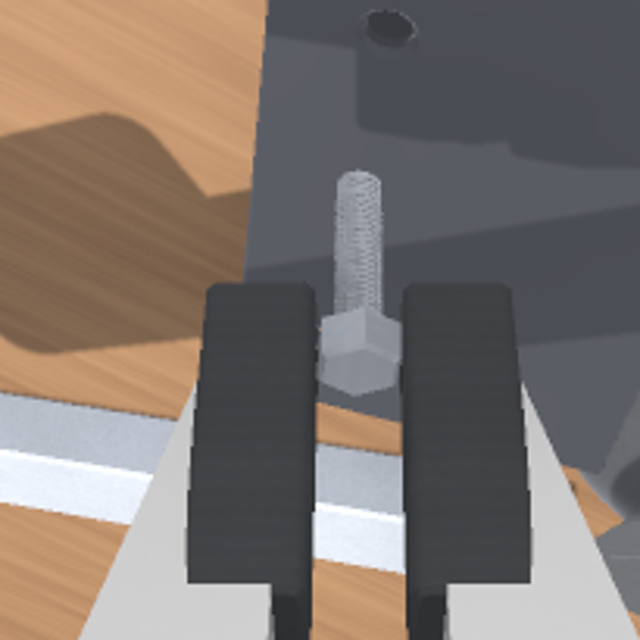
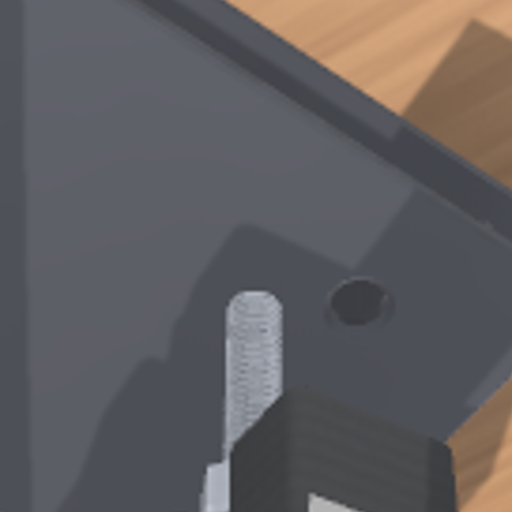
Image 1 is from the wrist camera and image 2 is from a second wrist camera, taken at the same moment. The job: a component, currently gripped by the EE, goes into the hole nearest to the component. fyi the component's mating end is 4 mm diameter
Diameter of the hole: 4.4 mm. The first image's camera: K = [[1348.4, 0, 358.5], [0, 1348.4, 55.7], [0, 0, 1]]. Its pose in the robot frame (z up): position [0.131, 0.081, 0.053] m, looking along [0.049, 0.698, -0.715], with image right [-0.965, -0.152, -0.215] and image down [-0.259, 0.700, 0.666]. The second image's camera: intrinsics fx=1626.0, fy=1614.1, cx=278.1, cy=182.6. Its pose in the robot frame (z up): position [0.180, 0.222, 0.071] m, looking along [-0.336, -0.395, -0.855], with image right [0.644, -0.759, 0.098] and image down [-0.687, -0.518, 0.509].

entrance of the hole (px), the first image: (387, 34)
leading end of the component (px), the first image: (358, 184)
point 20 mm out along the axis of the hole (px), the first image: (334, 206)
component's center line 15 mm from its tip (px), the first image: (358, 323)
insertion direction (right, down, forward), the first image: [0.22, -0.67, 0.71]
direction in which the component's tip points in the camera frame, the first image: [0.00, -0.67, 0.74]
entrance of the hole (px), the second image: (359, 307)
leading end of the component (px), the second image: (255, 308)
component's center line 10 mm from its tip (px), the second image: (253, 415)
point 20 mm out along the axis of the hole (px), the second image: (400, 475)
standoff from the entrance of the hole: 8.1 mm
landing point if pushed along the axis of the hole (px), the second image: (245, 247)
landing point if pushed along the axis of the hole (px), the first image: (377, 120)
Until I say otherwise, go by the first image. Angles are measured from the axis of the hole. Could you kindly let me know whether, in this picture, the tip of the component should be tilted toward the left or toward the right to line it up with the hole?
The tip should be tilted toward the right.
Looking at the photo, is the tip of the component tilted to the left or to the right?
To the left.
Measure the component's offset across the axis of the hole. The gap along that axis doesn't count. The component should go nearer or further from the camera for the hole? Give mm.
Nearer, 10.8 mm.
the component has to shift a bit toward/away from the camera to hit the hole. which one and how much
toward, 10.8 mm
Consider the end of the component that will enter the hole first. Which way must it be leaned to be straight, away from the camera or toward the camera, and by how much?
Toward the camera, 4°
